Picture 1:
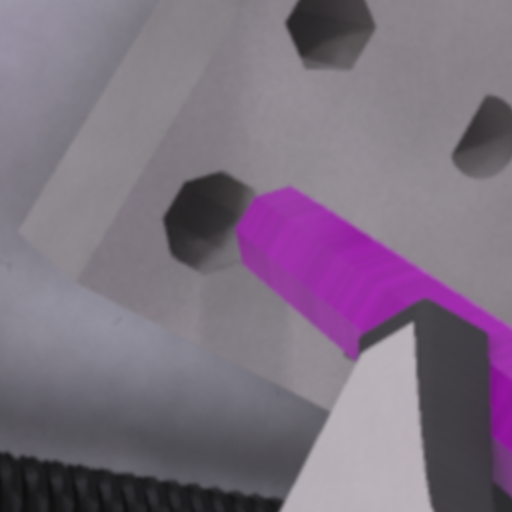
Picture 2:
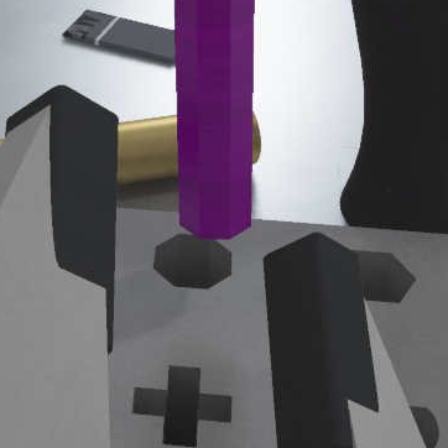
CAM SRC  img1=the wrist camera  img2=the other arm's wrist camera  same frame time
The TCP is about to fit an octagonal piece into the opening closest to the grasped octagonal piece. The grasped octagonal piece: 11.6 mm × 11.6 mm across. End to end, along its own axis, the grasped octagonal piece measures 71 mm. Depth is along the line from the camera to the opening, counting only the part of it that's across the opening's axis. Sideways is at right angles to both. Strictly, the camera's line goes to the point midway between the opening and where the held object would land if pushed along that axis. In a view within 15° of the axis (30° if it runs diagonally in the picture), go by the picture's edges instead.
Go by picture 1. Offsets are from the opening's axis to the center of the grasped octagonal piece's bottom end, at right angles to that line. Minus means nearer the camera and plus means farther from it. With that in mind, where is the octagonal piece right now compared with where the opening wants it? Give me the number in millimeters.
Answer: +2.8 mm
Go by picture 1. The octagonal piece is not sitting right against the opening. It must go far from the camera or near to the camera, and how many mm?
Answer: Near to the camera, by 2.8 mm.
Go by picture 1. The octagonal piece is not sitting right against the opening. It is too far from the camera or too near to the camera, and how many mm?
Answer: Too far from the camera, by 2.8 mm.
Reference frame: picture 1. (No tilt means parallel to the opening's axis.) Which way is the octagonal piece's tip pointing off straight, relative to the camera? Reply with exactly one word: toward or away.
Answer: away
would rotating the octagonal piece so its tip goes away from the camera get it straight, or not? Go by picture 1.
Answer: no
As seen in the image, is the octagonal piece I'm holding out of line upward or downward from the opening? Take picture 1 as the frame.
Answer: upward
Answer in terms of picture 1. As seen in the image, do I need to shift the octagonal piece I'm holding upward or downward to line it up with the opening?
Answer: downward
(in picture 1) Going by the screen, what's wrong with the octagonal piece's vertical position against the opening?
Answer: It's high
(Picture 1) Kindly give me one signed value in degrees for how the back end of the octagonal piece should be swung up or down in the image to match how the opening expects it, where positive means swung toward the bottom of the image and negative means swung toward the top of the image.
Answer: -3.9°
